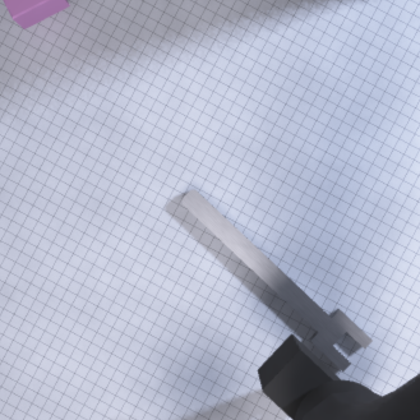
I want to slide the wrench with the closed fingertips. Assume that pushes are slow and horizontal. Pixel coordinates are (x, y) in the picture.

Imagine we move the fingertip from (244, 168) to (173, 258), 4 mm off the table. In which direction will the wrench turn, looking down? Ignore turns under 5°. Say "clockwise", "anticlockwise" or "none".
anticlockwise
